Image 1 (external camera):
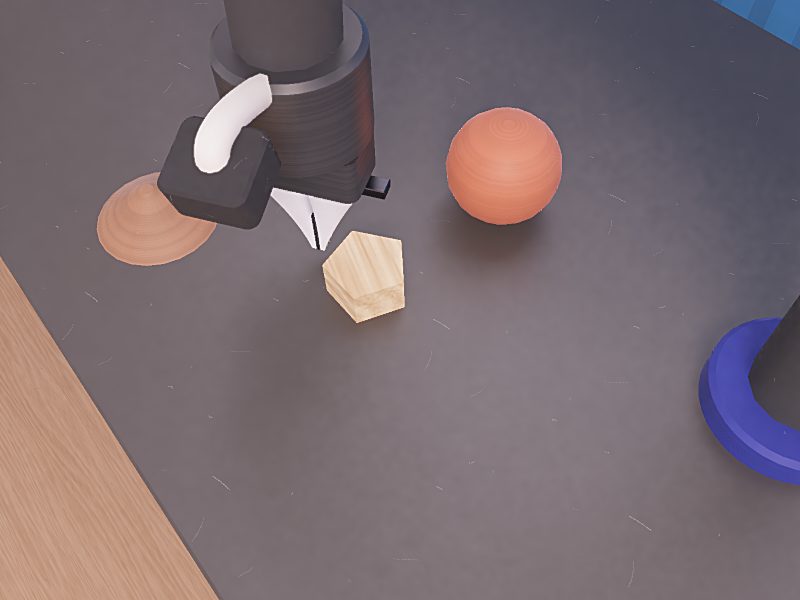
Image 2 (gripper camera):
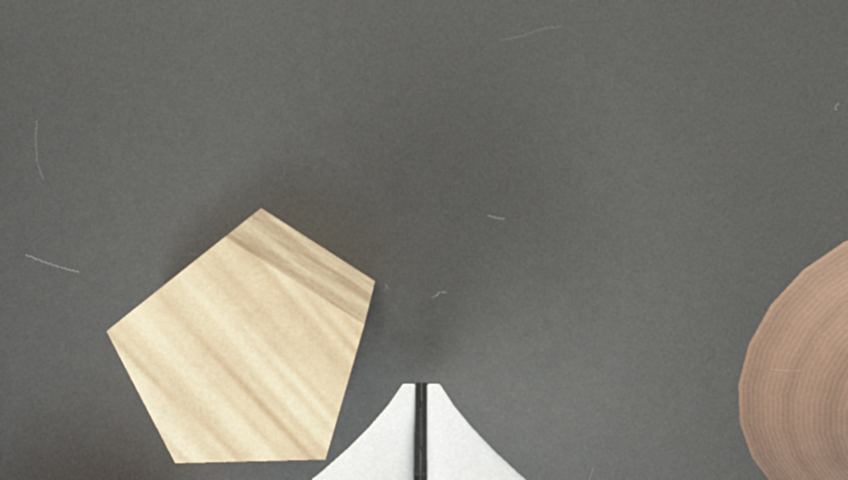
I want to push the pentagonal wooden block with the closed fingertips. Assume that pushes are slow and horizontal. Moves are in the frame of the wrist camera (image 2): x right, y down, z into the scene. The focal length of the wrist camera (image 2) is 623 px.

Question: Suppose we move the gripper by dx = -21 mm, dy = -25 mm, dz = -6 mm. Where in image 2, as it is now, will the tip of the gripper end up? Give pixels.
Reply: [320, 294]

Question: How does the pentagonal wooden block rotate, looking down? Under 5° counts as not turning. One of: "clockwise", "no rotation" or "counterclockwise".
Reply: counterclockwise

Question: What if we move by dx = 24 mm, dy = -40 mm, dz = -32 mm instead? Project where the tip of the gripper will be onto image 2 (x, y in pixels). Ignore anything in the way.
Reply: [563, 212]

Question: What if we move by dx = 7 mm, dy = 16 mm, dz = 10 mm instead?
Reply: [452, 461]

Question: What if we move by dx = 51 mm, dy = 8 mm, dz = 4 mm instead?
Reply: [649, 437]
